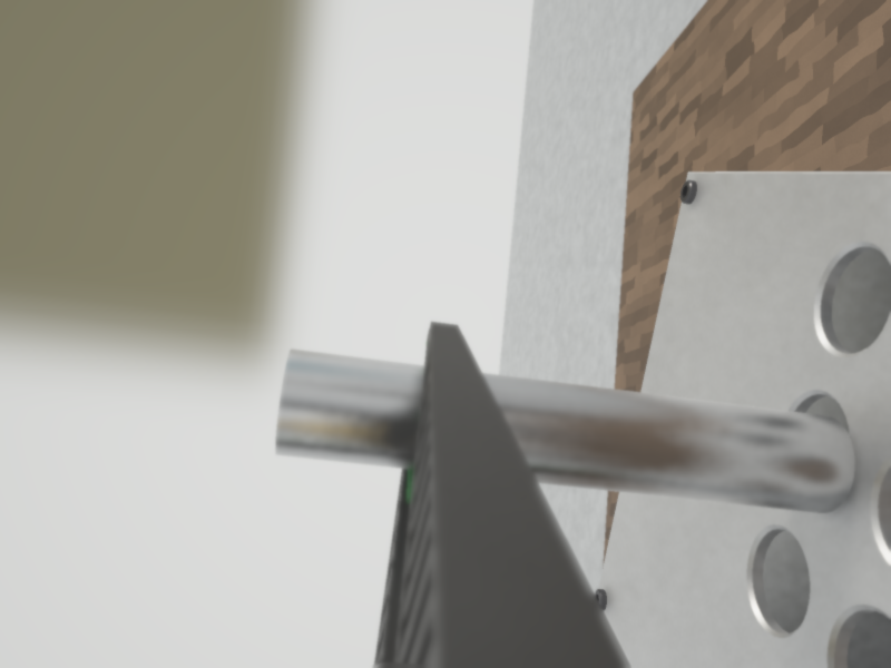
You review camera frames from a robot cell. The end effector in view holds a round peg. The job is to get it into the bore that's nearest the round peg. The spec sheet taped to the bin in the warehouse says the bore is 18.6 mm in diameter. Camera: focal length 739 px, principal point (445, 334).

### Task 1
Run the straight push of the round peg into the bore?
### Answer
Not yet. Shift the round peg 3.0 mm toward the top of the picture and 3.2 mm away from the viewer. Then slide it straight in.
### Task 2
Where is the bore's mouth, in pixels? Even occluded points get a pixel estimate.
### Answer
(812, 445)
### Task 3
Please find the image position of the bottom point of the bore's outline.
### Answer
(808, 497)
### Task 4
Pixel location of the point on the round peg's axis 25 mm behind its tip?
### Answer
(686, 448)
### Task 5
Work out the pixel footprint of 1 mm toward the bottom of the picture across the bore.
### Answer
5.6
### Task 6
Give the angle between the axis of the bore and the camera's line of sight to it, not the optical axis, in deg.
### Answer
56
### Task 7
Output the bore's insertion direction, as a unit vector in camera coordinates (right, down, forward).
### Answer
[0.98, 0.13, 0.13]
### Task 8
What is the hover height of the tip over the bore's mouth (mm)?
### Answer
0.2
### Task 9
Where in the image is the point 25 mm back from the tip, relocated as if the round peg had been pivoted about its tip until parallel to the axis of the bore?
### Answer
(686, 448)
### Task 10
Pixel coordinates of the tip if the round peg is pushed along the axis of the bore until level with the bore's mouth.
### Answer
(822, 464)
